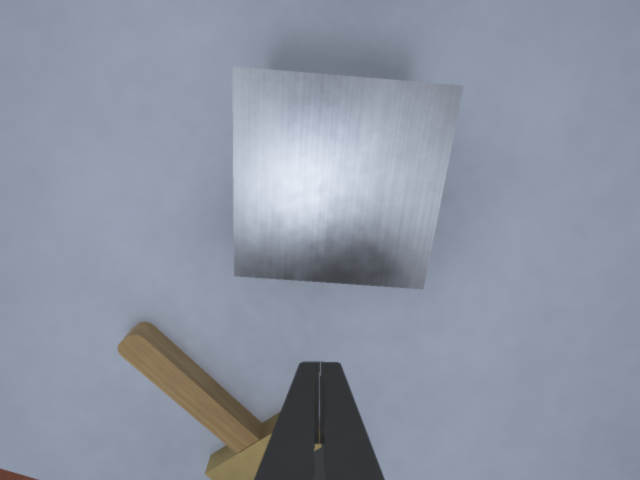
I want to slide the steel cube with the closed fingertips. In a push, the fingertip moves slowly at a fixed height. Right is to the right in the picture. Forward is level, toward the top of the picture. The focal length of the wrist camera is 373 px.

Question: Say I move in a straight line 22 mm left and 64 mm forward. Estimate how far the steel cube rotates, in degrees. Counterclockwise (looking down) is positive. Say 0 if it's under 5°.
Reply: -25

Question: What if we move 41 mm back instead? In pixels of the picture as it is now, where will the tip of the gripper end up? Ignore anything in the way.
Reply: (320, 442)

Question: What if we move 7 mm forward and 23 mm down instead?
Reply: (320, 318)
